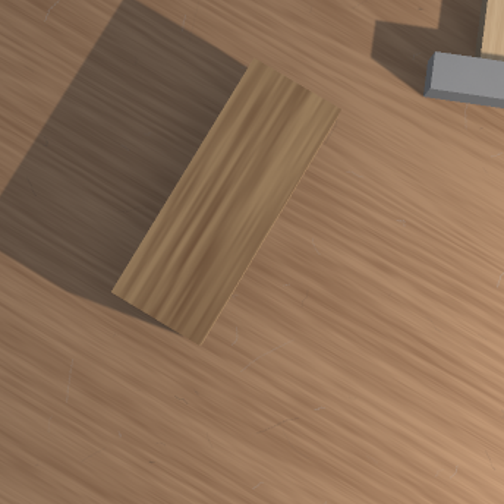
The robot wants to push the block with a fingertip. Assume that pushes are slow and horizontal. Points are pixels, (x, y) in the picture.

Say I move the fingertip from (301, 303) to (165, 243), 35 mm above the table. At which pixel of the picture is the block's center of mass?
(227, 204)

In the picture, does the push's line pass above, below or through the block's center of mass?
Below it

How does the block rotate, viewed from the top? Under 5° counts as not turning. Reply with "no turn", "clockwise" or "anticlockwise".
clockwise
